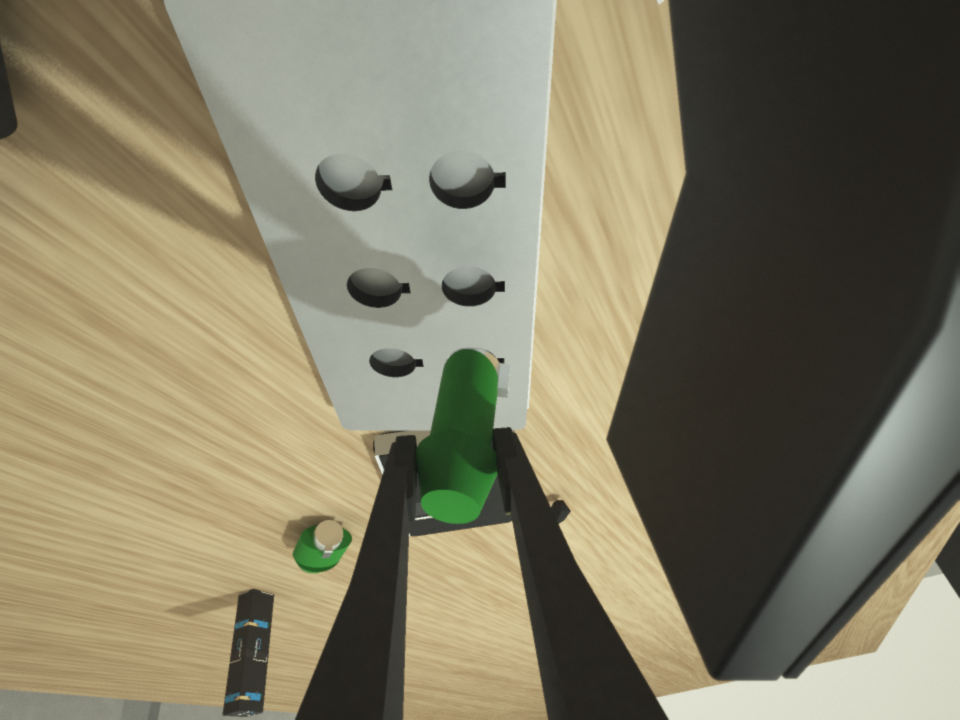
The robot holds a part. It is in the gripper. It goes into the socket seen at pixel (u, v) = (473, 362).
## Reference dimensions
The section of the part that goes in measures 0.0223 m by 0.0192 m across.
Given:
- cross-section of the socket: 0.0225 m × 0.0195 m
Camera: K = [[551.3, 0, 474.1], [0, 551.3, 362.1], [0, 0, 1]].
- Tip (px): (473, 365)
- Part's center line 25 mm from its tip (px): (463, 427)
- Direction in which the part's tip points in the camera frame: [0.12, -0.77, 0.62]
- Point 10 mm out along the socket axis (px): (473, 381)
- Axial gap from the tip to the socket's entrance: 26.4 mm
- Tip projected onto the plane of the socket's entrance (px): (474, 309)
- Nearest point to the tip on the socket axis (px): (472, 416)

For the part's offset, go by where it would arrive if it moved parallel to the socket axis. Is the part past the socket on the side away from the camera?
No

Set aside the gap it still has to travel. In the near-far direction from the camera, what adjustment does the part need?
Move it farther from the camera.
